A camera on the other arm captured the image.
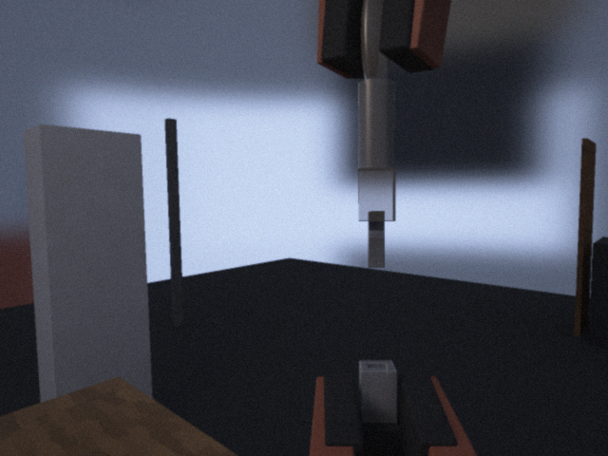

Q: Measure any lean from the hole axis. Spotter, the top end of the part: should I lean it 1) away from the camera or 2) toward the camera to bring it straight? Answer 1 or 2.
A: 2
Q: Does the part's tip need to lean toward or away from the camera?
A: It needs to lean away from the camera.
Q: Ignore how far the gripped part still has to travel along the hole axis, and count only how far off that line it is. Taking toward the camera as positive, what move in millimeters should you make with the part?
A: 9 mm
